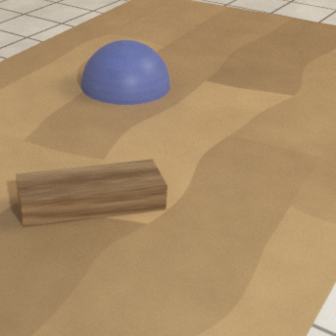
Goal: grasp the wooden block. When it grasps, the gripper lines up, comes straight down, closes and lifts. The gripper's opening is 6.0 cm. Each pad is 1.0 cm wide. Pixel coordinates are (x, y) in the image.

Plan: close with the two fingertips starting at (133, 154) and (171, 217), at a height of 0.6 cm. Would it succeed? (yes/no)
yes
